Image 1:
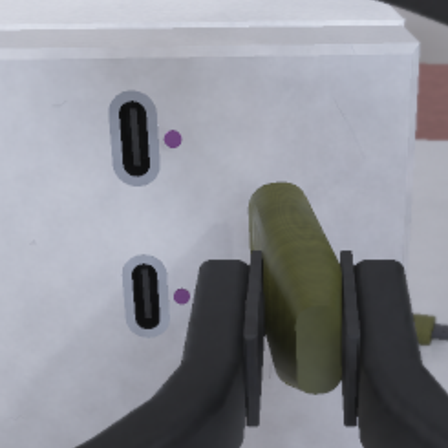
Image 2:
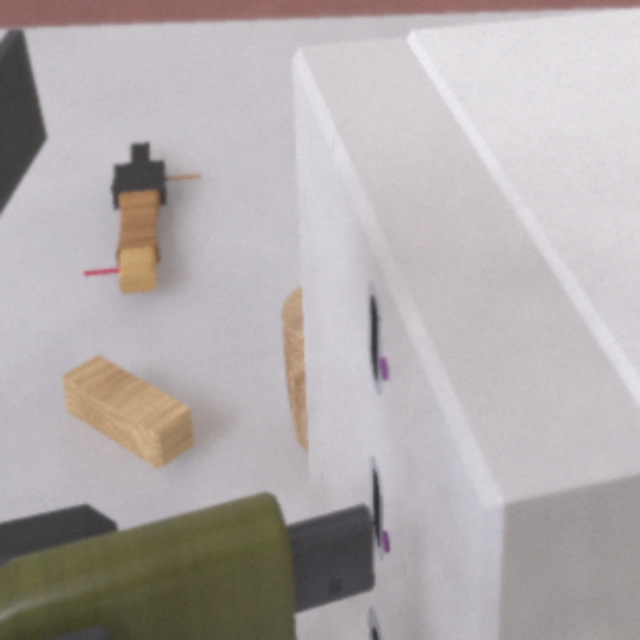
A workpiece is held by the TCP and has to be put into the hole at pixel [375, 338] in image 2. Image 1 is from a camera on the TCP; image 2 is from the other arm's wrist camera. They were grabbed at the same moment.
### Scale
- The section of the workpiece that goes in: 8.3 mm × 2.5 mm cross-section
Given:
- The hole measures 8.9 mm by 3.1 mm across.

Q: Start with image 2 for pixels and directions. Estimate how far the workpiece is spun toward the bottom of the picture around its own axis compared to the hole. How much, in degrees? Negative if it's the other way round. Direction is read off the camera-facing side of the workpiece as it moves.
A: -2

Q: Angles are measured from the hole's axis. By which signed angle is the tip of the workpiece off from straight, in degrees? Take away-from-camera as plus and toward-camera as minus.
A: +4°

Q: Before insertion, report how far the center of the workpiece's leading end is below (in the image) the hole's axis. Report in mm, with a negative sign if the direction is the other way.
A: 16.6

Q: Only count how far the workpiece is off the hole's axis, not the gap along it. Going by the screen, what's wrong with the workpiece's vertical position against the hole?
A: It's low

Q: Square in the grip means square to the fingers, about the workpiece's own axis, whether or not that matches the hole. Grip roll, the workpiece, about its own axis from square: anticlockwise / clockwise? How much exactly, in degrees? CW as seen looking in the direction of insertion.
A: 2° anticlockwise

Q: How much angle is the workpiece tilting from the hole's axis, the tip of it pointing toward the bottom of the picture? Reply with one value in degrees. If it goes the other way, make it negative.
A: -3

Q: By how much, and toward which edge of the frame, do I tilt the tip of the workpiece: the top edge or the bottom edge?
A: 3° toward the bottom edge

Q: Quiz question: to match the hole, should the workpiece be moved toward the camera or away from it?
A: Away from it
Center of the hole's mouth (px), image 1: (134, 139)
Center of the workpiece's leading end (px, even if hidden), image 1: (270, 220)
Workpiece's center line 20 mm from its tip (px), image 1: (297, 292)
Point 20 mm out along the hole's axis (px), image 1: (116, 196)
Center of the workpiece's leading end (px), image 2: (370, 546)
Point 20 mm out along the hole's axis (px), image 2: (140, 379)
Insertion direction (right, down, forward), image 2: [0.94, -0.10, 0.32]
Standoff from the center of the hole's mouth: 4.0 mm
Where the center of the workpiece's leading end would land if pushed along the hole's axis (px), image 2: (418, 535)
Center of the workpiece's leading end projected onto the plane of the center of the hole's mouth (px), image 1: (268, 208)

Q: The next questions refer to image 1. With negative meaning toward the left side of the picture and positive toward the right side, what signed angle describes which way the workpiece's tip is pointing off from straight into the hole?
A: -5°
